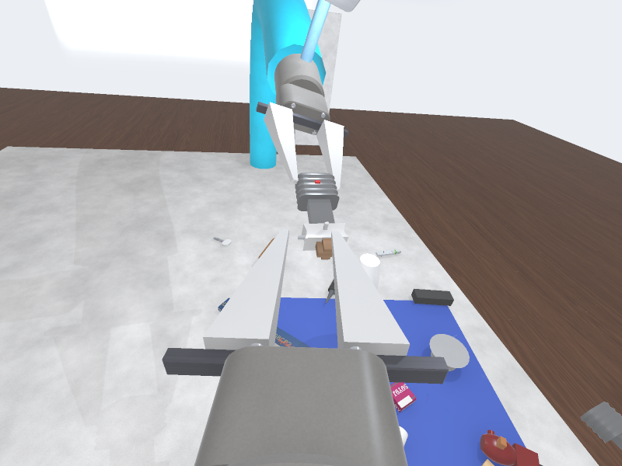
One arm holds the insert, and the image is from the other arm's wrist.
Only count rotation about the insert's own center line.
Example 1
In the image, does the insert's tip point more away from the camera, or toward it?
Toward
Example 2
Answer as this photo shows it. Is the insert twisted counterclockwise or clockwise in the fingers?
Counterclockwise
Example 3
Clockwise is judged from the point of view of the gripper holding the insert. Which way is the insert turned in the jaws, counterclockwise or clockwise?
Clockwise
